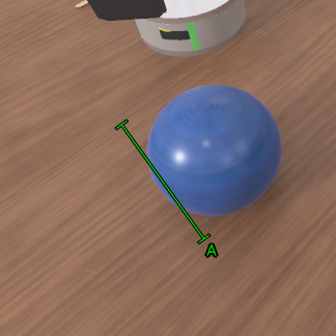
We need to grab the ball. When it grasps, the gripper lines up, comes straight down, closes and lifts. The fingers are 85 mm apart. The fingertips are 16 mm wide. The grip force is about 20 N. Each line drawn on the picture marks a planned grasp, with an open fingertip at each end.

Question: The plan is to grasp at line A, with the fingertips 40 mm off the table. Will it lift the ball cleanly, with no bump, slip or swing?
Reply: No.
